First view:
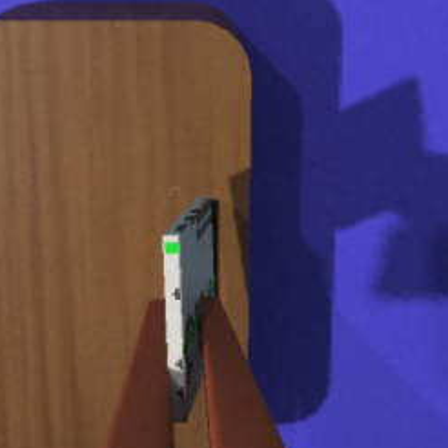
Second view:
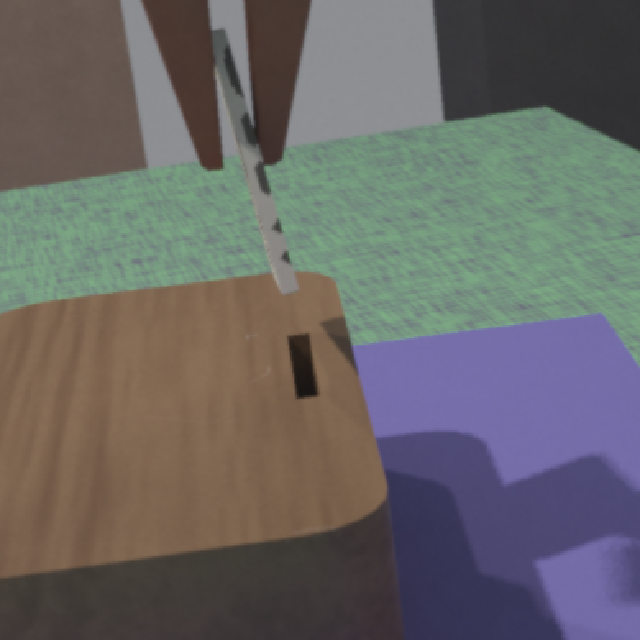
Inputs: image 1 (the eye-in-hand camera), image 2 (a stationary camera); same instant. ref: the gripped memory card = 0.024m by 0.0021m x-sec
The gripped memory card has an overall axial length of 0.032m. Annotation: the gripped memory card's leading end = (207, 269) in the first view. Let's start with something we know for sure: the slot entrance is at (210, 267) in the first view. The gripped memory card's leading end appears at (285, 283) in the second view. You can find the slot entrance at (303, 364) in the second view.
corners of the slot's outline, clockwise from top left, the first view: (202, 199), (219, 199), (218, 332), (202, 332)
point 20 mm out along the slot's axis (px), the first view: (213, 319)
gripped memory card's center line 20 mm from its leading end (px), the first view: (188, 303)
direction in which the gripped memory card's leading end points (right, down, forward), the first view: [0.11, -0.07, 0.99]
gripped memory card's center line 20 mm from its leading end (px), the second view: (241, 128)
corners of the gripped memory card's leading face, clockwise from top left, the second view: (273, 275), (288, 271), (299, 291), (282, 296)
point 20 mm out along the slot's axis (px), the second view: (282, 211)
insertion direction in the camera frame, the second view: [0.08, 0.92, 0.38]
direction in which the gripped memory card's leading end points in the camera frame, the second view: [0.25, 0.94, 0.24]
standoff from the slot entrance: 9.8 mm
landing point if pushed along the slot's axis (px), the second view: (295, 355)
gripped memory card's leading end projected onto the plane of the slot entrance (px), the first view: (206, 246)

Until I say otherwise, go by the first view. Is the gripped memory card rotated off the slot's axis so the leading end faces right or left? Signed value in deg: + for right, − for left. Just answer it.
8

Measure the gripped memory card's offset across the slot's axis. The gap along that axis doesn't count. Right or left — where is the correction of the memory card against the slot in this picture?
Right

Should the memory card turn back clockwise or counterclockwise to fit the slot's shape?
clockwise

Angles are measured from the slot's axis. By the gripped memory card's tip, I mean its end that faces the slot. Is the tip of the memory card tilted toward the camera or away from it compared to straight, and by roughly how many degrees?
Away from the camera, 10°

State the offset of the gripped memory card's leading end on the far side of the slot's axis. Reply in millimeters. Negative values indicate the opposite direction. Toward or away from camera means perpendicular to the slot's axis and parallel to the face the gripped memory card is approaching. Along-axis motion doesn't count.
-3.9

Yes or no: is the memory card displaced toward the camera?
Yes

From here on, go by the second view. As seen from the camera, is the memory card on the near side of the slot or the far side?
far

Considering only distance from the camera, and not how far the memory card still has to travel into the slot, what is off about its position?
It is too far from the camera
